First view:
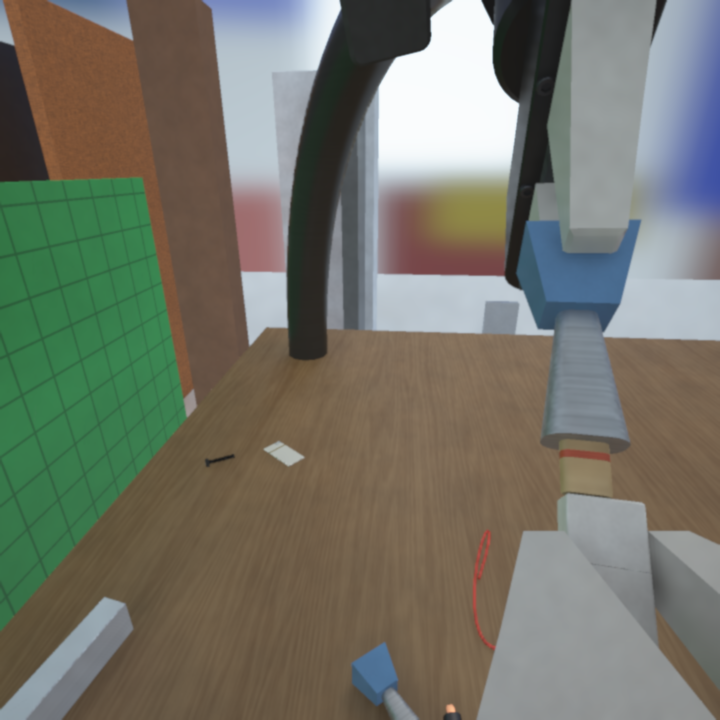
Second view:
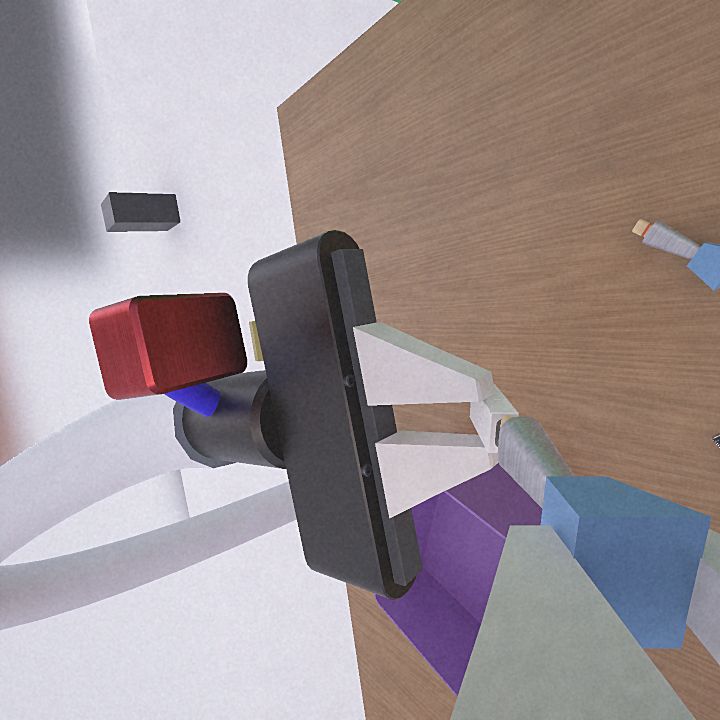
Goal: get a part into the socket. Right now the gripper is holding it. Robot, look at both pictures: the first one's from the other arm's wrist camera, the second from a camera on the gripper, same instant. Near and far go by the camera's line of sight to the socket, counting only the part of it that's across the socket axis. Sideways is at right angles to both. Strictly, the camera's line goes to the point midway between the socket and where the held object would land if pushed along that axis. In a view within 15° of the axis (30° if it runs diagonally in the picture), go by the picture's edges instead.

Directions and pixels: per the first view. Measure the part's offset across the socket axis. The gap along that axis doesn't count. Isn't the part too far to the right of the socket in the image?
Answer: No
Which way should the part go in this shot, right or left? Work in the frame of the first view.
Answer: It should go right.
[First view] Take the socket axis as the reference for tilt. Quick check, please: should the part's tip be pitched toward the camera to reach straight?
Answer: No
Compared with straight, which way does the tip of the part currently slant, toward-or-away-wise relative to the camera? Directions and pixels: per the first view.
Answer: Toward the camera
